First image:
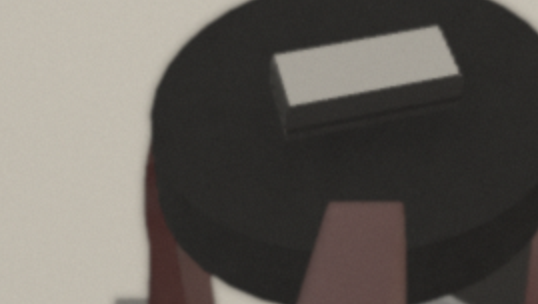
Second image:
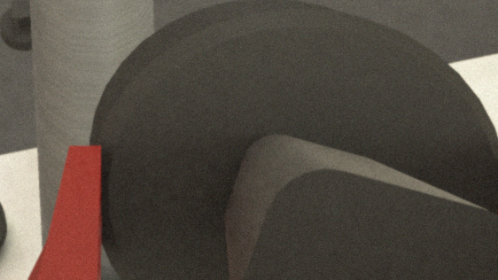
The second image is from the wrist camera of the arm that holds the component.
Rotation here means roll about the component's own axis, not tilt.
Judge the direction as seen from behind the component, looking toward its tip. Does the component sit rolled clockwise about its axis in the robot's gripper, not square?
Yes

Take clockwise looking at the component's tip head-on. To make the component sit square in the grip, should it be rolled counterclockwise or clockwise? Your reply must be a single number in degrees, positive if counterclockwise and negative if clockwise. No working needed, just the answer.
-16

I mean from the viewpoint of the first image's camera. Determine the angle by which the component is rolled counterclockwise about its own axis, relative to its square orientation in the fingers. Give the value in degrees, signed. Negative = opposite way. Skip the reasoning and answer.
16

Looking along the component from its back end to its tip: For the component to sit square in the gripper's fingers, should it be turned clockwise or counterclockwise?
Counterclockwise
